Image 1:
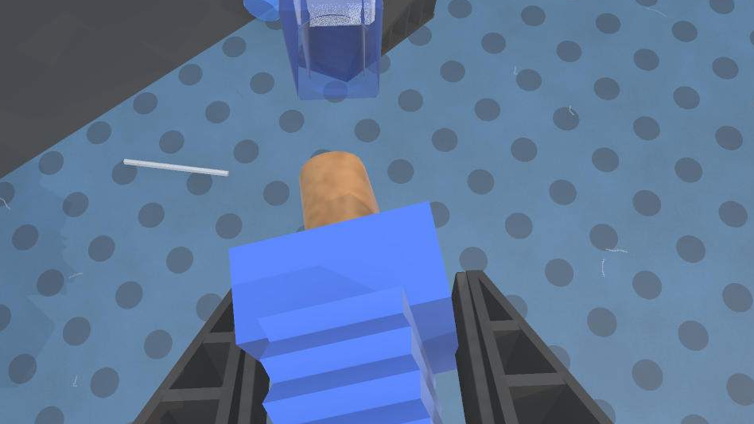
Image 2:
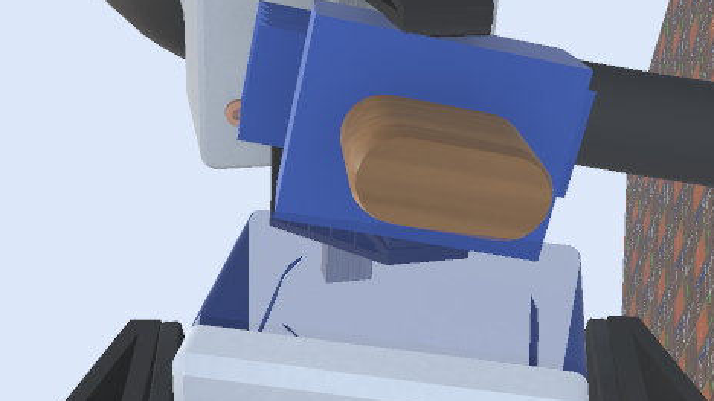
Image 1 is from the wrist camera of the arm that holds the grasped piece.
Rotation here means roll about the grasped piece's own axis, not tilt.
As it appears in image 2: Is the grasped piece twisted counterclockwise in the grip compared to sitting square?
No
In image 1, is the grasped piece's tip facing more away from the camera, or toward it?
Away
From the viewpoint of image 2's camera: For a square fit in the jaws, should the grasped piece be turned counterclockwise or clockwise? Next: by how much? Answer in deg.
10 deg counterclockwise
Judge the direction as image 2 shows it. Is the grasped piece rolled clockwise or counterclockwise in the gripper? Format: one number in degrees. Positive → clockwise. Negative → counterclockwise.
10
